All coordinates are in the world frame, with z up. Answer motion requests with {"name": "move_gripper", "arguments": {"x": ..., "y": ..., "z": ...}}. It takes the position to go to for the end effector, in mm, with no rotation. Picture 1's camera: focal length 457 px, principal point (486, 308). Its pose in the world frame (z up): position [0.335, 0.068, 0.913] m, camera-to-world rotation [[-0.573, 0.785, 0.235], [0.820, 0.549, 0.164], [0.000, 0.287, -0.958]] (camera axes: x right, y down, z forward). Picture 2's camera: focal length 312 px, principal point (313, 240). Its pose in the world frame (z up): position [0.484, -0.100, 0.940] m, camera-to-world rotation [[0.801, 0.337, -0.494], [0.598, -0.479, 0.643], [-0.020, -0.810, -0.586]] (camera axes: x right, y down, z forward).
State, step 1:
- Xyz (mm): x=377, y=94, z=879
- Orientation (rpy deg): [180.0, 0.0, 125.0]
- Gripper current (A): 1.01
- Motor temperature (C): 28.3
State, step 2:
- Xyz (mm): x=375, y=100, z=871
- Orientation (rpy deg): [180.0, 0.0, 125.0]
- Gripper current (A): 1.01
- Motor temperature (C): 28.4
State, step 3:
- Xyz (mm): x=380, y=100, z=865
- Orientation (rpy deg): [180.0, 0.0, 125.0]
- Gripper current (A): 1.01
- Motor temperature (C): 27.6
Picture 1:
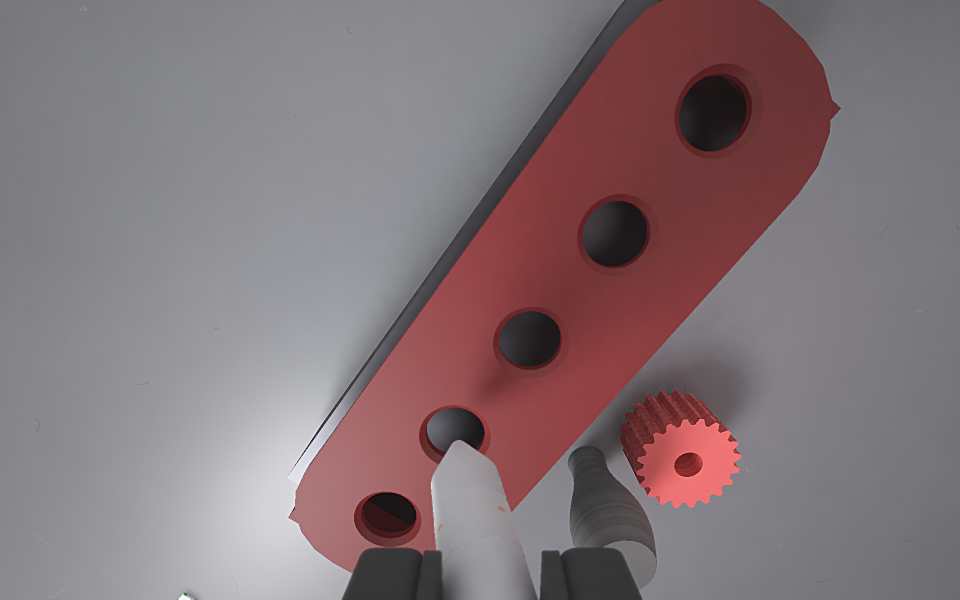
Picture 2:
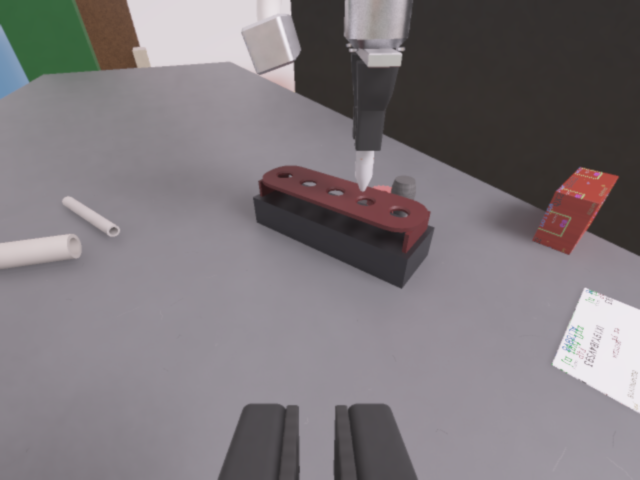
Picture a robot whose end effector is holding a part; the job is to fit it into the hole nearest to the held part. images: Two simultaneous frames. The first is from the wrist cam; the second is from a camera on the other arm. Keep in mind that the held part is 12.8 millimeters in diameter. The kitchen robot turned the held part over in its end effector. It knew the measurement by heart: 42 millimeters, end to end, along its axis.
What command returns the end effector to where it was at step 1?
{"name": "move_gripper", "arguments": {"x": 377, "y": 94, "z": 879}}
